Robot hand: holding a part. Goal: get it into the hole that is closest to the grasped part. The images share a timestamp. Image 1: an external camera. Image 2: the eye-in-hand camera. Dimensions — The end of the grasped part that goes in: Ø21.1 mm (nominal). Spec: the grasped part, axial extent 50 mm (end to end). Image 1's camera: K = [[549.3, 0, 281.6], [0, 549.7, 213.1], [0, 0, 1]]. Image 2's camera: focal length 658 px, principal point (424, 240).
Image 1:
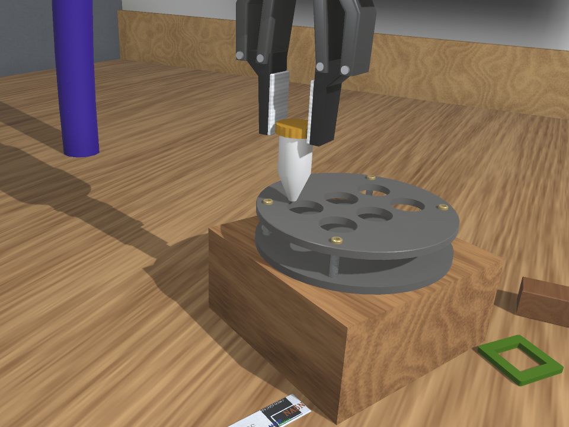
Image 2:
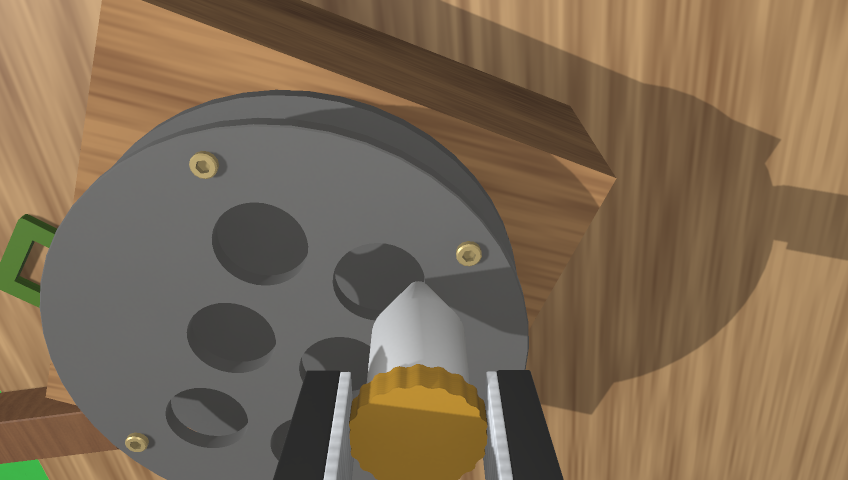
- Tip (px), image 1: (292, 199)
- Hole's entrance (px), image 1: (305, 207)
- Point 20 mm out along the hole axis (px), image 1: (307, 177)
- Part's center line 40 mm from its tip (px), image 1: (296, 139)
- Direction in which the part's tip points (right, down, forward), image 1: [-0.05, 0.92, 0.40]
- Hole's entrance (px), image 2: (378, 283)
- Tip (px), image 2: (418, 290)
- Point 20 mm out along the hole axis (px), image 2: (374, 331)
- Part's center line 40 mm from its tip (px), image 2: (418, 401)
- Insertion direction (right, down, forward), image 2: [-0.01, -0.49, 0.87]
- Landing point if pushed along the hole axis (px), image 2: (418, 285)
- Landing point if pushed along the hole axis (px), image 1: (292, 203)
